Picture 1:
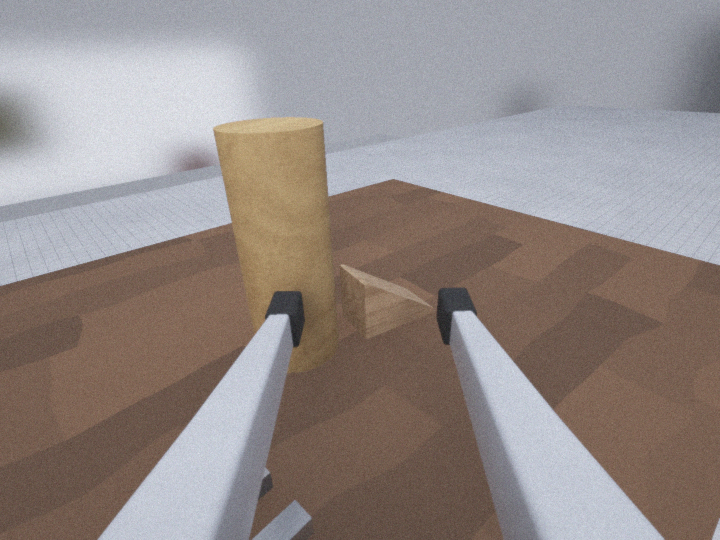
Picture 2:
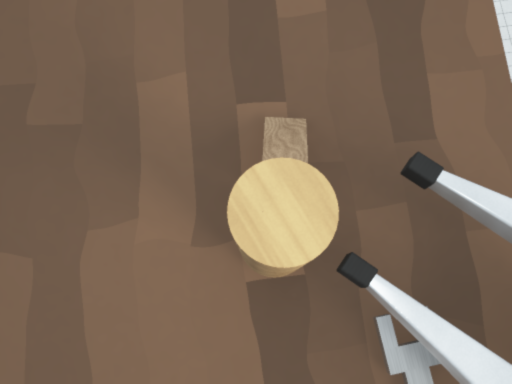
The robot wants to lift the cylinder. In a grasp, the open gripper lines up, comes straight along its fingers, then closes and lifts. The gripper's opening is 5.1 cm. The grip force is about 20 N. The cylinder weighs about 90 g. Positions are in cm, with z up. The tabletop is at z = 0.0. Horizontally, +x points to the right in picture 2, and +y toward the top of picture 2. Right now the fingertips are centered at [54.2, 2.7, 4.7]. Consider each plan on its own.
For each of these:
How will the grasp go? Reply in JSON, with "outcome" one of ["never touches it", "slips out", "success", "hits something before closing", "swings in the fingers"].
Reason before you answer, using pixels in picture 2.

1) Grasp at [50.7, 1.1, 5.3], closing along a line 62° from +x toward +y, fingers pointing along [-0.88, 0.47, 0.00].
Open fingertips: [283, 289] and [331, 196]
Their height above the table: 5.3 cm
Way in: clear.
The fingers overlap it by 0.5 cm from their tips.
They meet a corner or a slope.
That's too steep for friction to hold.
Answer: {"outcome": "slips out"}

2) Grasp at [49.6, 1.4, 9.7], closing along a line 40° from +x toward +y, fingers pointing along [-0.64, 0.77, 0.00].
Open fingertips: [242, 264] and [339, 183]
Their height above the table: 9.7 cm
Way in: clear.
The fingers overlap it by 1.6 cm from their tips.
Width at the pads: 3.9 cm
Once gripped, the pads press on it about 15° from head-on.
Weight: about 90 g
Center of mass: [277, 230]
The pads can hold that.
Answer: {"outcome": "success"}

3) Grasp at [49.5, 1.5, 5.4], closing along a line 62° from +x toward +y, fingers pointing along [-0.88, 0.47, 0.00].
Open fingertips: [260, 279] and [308, 187]
Their height above the table: 5.4 cm
Way in: clear.
The fingers overlap it by 1.7 cm from their tips.
Width at the pads: 4.0 cm
Once gripped, the pads press on it about 15° from head-on.
Weight: about 90 g
Center of mass: [277, 230]
The pads can hold that.
Answer: {"outcome": "success"}

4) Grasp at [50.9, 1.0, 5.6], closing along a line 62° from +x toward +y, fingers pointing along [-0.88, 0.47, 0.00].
Open fingertips: [288, 290] and [336, 196]
Their height above the table: 5.6 cm
Way in: clear.
The fingers overlap it by 0.3 cm from their tips.
They meet a corner or a slope.
That's too steep for friction to hold.
Answer: {"outcome": "slips out"}

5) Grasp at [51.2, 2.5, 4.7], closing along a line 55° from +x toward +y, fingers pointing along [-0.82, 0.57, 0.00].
Open fingertips: [288, 256] and [344, 174]
Their height above the table: 4.7 cm
Way in: a finger hits the cylinder at [301, 265].
Answer: {"outcome": "hits something before closing"}
